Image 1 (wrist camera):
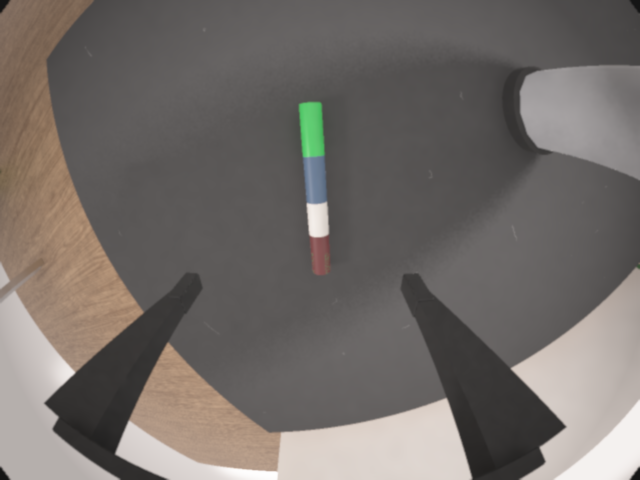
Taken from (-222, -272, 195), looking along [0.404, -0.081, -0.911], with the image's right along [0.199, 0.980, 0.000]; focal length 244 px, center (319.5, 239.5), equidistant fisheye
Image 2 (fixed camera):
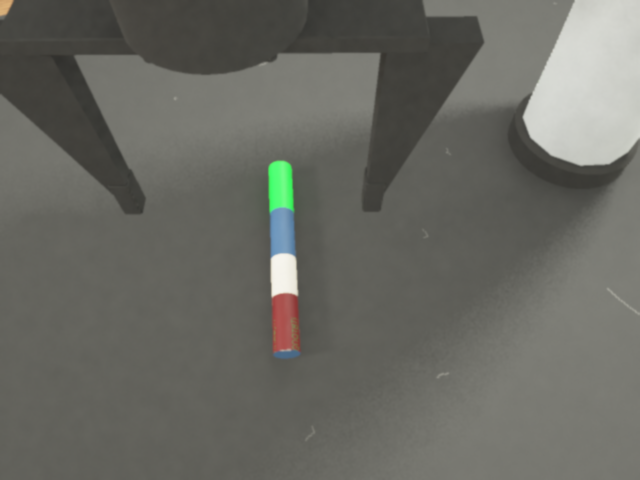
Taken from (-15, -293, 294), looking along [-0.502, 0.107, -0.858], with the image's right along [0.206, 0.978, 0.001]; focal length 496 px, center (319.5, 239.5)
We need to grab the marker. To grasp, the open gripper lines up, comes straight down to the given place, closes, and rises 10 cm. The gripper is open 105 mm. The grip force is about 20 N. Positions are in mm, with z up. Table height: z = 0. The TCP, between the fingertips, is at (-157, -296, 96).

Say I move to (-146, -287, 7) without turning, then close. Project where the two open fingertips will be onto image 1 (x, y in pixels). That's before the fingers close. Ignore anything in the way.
(258, 232) and (381, 231)

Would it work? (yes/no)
yes
